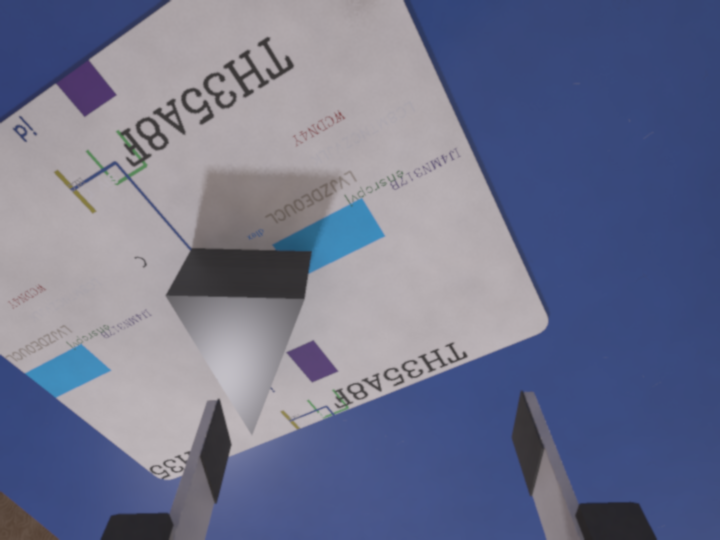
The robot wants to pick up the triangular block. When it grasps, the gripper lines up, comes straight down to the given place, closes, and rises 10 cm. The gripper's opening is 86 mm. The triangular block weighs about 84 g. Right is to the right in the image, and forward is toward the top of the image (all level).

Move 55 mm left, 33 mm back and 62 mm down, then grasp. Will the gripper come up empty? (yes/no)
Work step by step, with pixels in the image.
Open fingertips: (143, 361) and (339, 355)
Their height above the table: 41 mm
Way in: clear.
Between the pads: nothing. They close 3 mm short of it.
Answer: yes
